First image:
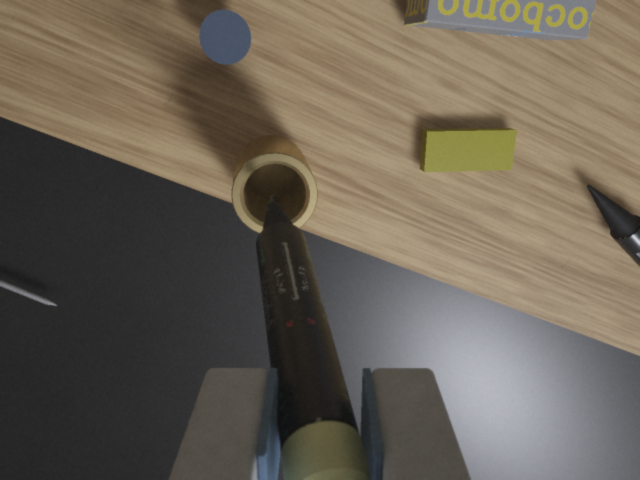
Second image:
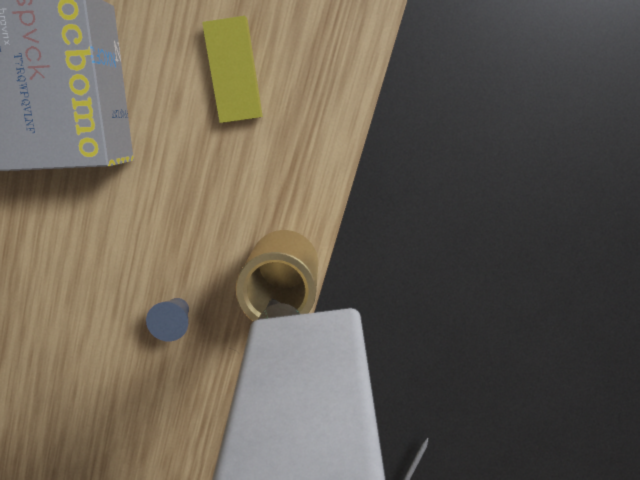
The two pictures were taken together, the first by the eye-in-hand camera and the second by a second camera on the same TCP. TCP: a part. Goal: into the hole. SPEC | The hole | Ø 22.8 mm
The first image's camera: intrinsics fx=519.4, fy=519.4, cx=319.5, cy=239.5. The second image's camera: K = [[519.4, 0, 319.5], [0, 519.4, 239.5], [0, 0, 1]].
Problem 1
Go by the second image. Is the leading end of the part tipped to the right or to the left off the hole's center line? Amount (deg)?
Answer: left, 9 degrees

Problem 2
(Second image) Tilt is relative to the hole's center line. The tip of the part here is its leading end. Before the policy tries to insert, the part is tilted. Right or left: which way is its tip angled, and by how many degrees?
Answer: Left, 9 degrees

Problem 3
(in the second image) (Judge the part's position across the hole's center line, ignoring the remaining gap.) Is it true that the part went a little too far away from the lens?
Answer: Yes

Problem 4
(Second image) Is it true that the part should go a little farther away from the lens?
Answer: No

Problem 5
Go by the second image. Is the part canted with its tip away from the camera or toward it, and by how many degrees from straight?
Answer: Tip away from the camera, 8°

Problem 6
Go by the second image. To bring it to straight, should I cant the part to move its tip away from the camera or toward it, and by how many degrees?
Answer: Tip toward the camera, 8°
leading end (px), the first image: [271, 197]
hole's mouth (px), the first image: [275, 195]
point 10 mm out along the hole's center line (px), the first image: [276, 203]
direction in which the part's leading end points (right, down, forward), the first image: [-0.17, -0.52, 0.84]
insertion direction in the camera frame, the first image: [-0.12, -0.34, 0.93]
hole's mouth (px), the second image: [275, 291]
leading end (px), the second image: [271, 300]
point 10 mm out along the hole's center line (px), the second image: [273, 300]
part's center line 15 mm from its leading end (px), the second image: [275, 311]
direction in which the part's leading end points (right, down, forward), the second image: [-0.17, -0.15, 0.97]
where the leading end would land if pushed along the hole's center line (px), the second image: [273, 295]
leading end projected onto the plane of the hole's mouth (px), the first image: [271, 192]

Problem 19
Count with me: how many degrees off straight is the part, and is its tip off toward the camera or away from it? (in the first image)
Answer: 12 degrees, toward the camera.

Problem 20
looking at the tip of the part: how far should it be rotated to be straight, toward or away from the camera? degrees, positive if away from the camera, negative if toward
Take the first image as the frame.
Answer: +12°
